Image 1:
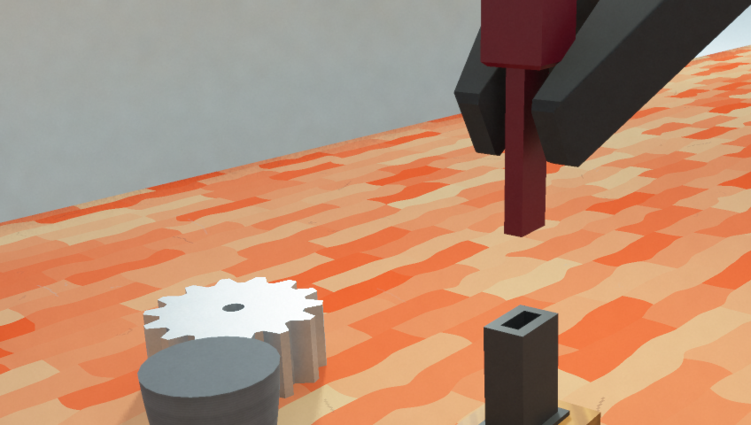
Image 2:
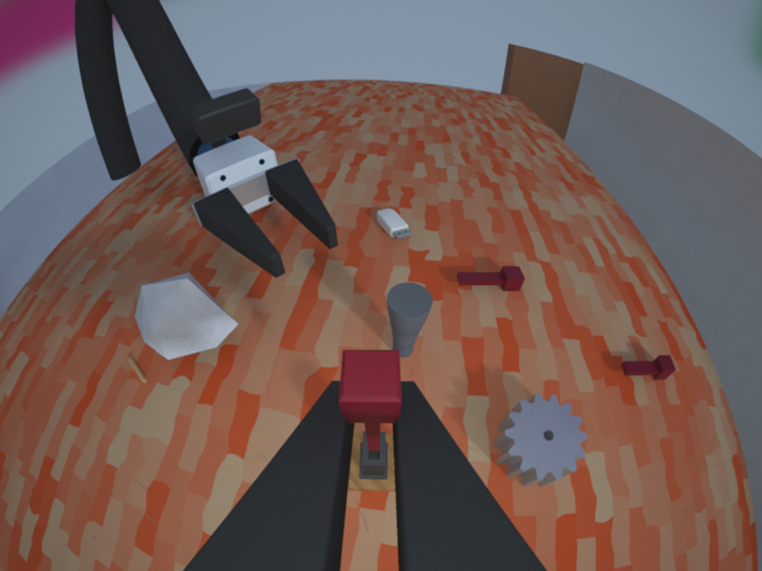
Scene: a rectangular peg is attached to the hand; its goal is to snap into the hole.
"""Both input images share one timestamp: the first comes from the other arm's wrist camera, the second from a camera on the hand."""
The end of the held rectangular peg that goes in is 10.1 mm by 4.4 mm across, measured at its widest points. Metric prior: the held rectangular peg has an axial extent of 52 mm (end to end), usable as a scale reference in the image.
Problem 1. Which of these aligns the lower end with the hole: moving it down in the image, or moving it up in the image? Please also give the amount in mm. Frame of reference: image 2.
1.6 mm up
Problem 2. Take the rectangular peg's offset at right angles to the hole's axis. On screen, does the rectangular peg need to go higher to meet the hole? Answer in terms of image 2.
Yes
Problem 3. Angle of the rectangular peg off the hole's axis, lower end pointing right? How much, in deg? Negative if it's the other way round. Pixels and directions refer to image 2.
1.5
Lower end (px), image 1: [524, 229]
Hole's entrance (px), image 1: [521, 319]
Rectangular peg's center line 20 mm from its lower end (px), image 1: [526, 140]
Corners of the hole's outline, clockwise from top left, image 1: [500, 325], [524, 310], [541, 314], [518, 329]
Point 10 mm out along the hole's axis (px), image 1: [521, 277]
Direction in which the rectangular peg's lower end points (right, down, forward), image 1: [0.03, 0.96, 0.29]
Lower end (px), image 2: [374, 438]
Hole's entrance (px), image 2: [374, 448]
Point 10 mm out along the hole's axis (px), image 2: [374, 441]
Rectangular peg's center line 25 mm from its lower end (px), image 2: [372, 414]
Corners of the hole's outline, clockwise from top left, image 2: [368, 436], [379, 437], [379, 459], [368, 459]
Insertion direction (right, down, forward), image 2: [-0.03, 0.69, 0.72]
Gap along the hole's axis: 20.7 mm
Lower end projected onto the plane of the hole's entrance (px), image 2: [373, 451]
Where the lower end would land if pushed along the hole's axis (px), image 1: [525, 317]
